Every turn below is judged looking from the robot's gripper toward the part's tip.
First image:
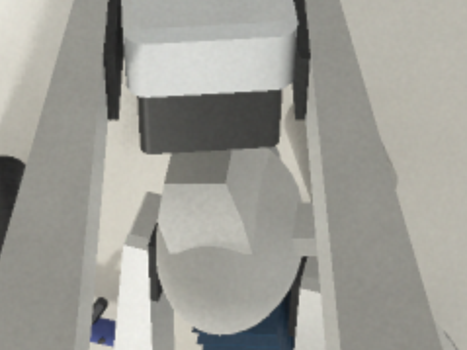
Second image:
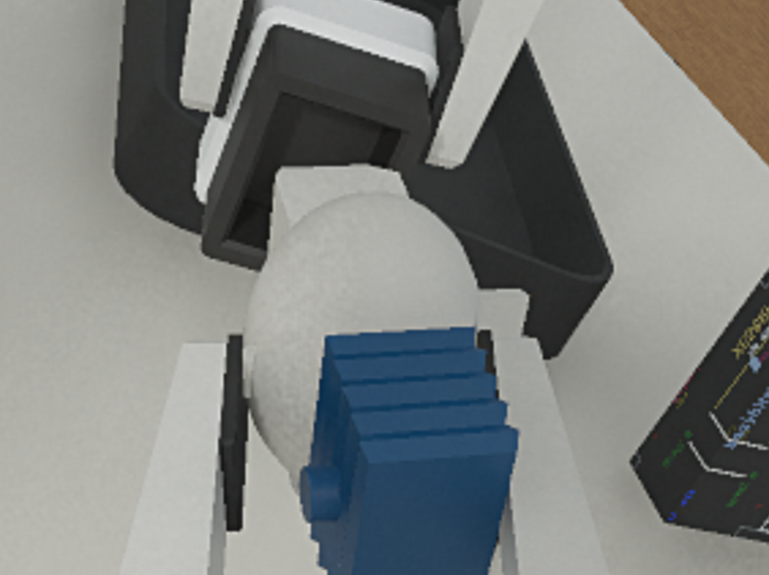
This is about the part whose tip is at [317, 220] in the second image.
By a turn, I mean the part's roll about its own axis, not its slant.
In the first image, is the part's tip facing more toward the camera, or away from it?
Toward
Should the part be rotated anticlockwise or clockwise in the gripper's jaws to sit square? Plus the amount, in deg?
Anticlockwise, 7°
